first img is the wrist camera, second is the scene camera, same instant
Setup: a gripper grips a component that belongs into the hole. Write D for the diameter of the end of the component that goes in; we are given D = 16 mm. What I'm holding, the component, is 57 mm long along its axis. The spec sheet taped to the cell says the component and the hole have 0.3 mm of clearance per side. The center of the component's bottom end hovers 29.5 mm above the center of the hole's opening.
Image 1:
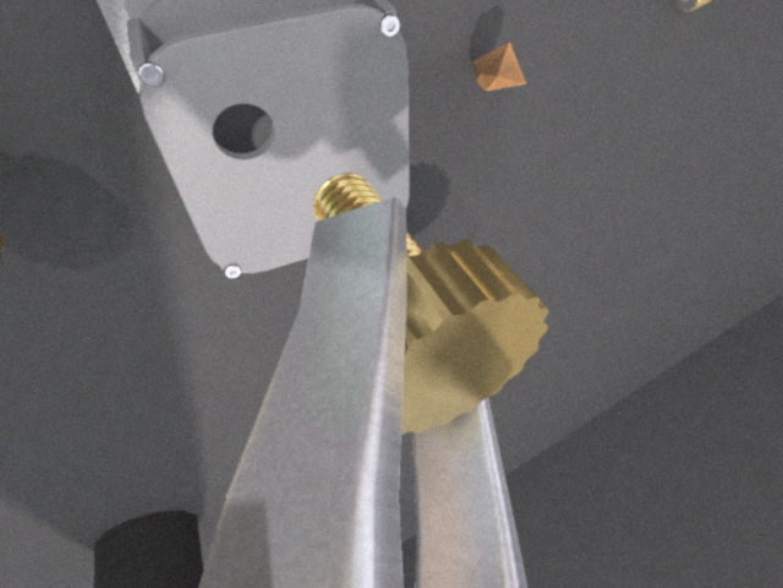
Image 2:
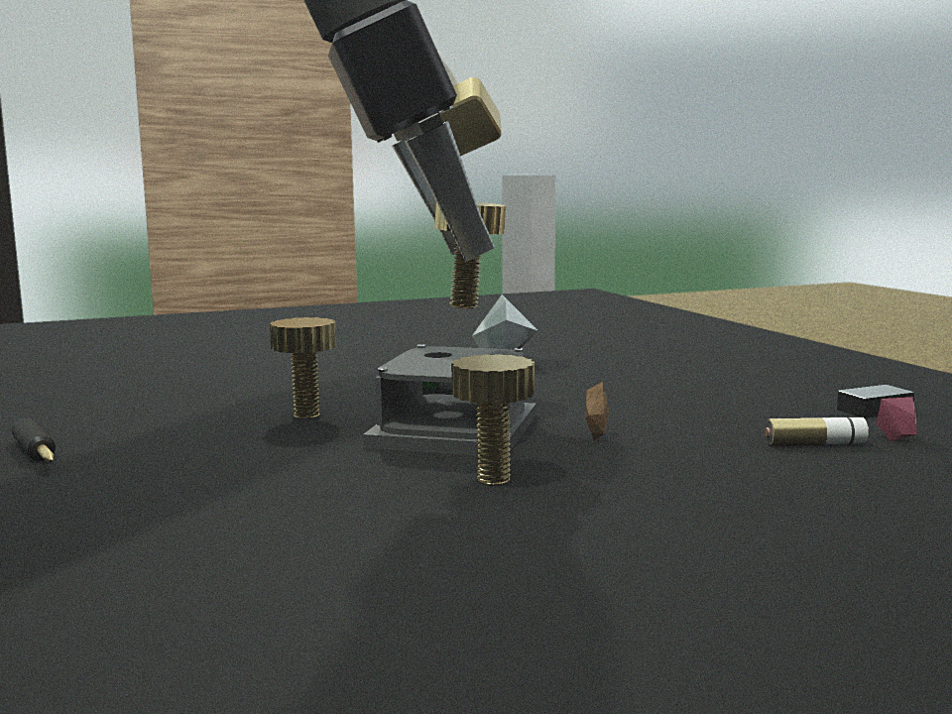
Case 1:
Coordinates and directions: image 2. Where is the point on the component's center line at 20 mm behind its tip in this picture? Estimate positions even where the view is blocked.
[466, 270]
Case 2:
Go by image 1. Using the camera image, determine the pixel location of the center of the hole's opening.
[244, 132]
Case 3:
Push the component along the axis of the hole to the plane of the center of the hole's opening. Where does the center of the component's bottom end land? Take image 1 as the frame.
[309, 138]
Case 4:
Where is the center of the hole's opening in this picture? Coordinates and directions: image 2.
[438, 355]
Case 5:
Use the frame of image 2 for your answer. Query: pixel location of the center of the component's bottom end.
[463, 306]
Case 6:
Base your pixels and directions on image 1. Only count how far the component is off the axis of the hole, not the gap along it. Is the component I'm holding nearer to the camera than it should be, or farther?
It's farther than it should be.
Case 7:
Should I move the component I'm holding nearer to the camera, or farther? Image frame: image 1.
I should move it nearer.
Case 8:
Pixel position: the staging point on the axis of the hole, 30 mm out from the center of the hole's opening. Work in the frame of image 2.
[437, 303]
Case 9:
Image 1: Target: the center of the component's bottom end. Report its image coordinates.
[341, 198]
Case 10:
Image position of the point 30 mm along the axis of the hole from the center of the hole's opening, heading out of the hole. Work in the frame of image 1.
[268, 197]
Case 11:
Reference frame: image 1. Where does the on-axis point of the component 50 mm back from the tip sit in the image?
[442, 343]
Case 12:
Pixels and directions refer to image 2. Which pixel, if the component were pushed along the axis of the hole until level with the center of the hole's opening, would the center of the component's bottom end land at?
[464, 358]
